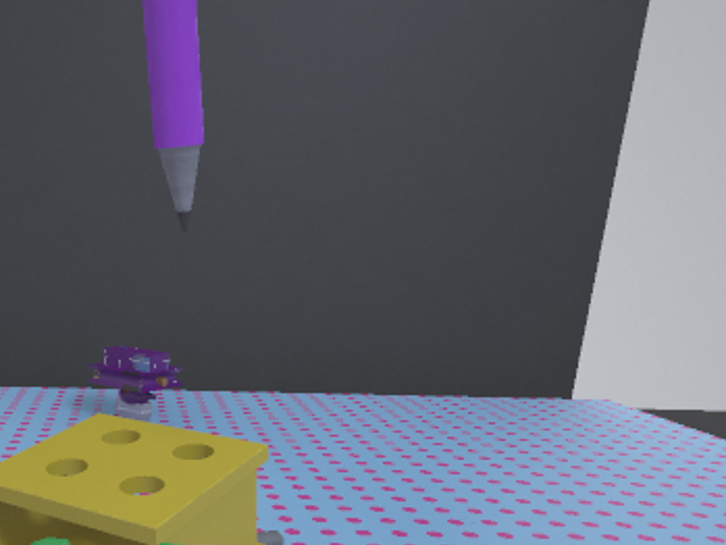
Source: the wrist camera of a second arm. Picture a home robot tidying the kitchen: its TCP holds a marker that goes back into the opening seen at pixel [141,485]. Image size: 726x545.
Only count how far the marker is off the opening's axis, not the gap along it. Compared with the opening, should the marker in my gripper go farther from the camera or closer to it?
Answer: It should go closer to the camera.
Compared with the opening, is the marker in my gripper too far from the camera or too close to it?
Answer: It's too far from the camera.
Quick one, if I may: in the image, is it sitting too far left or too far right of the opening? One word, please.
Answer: right
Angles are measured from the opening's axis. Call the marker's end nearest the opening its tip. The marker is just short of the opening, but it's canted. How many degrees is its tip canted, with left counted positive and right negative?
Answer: -2°
